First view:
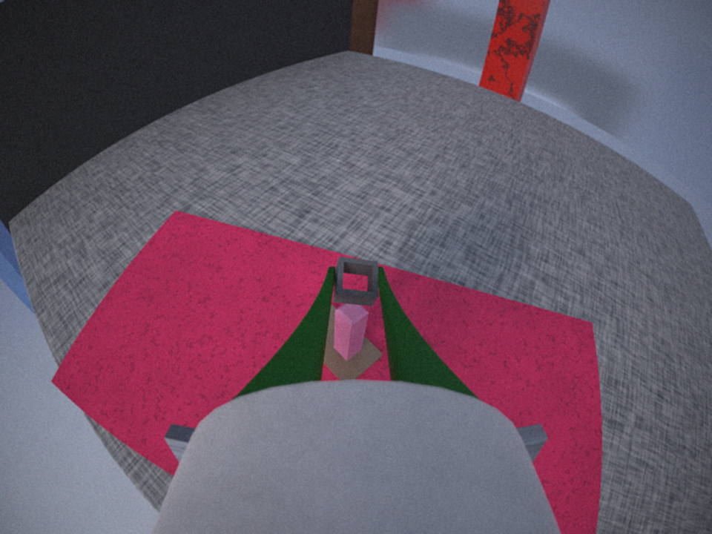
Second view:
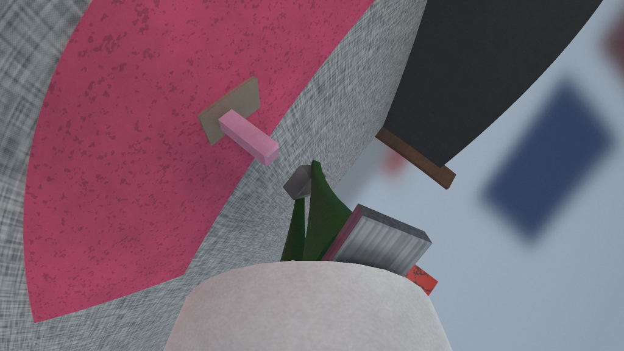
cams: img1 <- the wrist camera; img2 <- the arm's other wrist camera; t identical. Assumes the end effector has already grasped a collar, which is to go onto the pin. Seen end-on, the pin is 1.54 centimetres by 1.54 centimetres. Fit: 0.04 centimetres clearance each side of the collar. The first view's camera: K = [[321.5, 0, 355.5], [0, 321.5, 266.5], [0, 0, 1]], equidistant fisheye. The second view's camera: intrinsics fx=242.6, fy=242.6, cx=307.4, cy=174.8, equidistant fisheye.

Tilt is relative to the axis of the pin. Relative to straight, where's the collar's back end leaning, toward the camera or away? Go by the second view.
It's leaning toward the camera.
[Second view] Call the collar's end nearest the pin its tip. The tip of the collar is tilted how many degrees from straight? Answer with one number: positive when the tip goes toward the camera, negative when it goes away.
-6°
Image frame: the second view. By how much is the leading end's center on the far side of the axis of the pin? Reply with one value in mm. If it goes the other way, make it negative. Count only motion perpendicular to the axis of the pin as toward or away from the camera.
-1.2
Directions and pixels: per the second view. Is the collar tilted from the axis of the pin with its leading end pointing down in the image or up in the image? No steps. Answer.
Up
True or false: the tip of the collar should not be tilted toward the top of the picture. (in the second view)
True
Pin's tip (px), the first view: [352, 309]
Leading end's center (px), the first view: [353, 286]
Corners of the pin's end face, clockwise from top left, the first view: [339, 309], [352, 299], [364, 310], [351, 320]
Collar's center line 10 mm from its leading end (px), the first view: [357, 278]
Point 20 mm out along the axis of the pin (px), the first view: [354, 291]
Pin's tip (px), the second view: [273, 156]
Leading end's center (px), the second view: [299, 175]
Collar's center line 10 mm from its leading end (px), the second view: [307, 185]
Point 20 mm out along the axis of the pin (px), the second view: [293, 171]
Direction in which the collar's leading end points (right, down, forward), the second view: [-0.61, -0.71, 0.34]
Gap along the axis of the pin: 26.3 mm
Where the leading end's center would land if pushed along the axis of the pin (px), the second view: [273, 155]
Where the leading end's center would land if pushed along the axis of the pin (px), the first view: [350, 311]
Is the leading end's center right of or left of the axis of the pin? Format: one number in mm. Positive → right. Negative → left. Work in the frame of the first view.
-0.8
